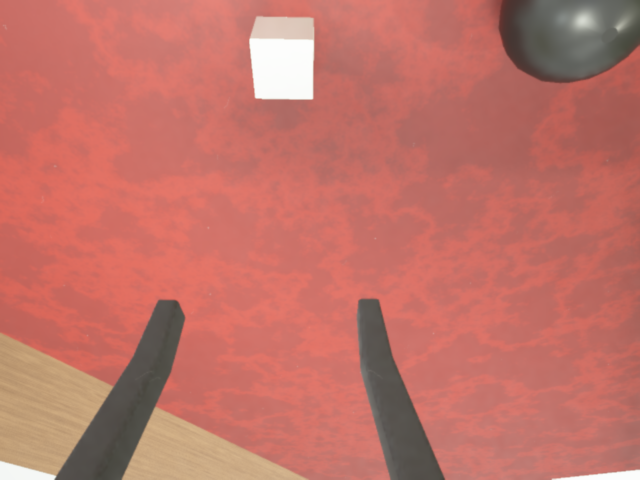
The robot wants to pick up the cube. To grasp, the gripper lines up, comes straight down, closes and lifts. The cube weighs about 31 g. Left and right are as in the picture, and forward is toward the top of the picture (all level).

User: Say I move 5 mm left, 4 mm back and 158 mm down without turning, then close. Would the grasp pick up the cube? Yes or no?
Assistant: Yes

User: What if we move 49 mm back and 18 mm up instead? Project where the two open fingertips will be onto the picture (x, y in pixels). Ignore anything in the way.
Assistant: [203, 424] and [351, 423]

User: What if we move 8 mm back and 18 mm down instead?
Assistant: [198, 280] and [352, 280]

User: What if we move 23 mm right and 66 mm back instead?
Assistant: [273, 394] and [400, 394]

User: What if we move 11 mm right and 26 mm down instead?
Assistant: [228, 248] and [382, 247]
